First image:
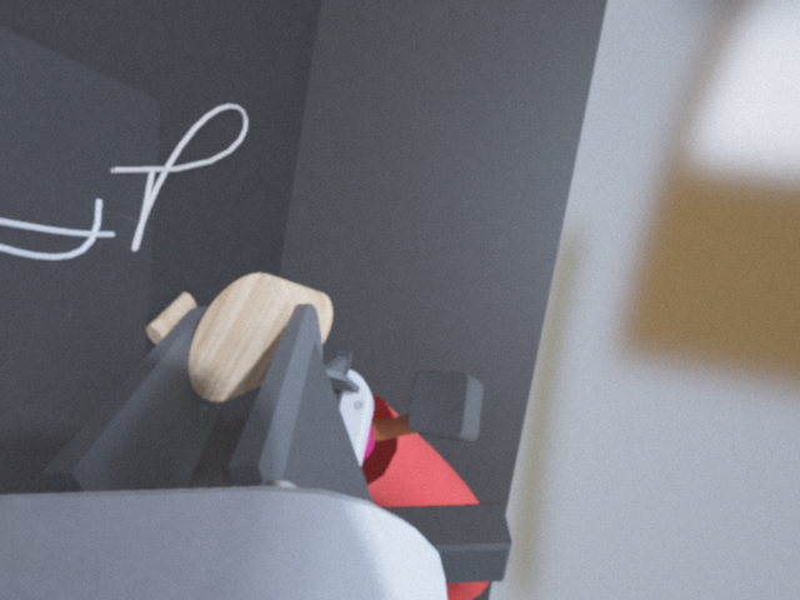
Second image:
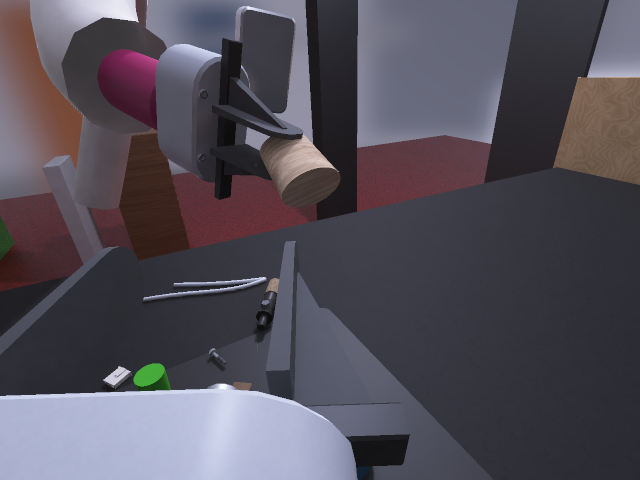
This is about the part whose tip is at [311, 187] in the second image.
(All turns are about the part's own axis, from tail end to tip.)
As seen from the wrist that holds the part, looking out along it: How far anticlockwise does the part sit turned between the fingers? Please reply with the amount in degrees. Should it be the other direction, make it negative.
-30
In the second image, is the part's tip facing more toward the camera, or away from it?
Toward
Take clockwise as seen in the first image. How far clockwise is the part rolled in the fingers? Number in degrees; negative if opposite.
30
